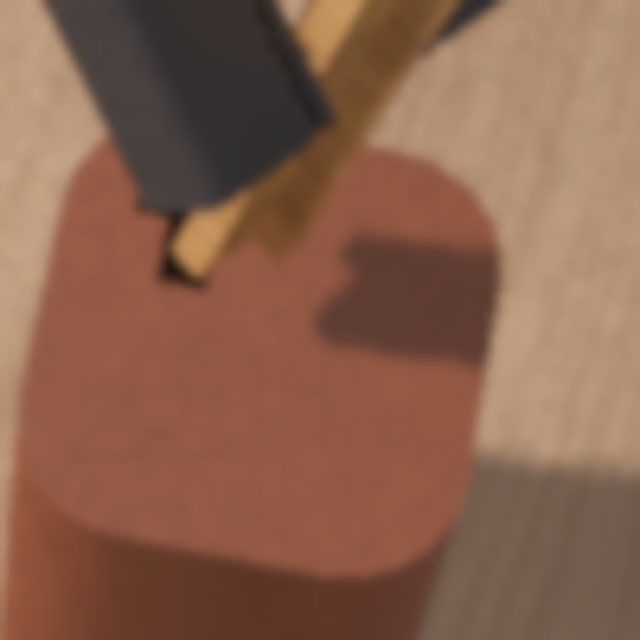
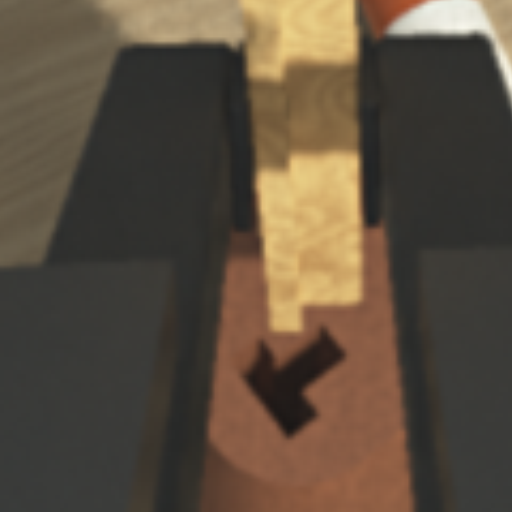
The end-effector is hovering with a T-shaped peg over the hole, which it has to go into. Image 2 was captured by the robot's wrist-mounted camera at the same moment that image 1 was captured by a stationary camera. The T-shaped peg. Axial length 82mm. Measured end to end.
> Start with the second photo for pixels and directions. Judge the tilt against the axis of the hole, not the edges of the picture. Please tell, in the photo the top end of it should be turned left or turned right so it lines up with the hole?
right
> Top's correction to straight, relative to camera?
7.5° toward the camera.
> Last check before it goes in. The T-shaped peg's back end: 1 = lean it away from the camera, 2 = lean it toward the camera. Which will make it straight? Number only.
2
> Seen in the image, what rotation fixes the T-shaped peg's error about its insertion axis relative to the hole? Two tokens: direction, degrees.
anticlockwise 37.3
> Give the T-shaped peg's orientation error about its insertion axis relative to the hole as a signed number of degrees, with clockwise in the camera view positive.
37.3°
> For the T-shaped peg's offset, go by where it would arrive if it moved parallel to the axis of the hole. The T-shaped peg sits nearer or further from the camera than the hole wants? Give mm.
Further, 5 mm.
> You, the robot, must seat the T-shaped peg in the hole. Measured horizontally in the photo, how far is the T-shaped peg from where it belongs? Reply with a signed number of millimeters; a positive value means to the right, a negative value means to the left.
+1 mm
